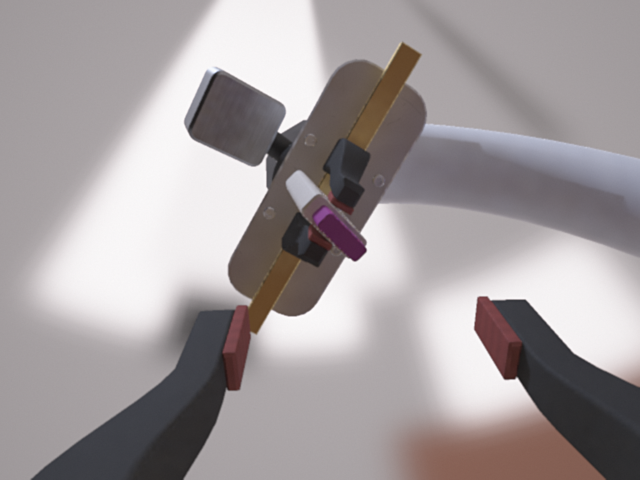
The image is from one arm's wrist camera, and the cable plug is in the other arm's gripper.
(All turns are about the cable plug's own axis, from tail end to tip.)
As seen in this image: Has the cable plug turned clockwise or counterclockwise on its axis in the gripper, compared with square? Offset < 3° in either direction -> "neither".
Clockwise
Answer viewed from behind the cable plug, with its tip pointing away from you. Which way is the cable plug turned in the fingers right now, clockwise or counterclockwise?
Counterclockwise
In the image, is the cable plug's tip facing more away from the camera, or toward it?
Toward
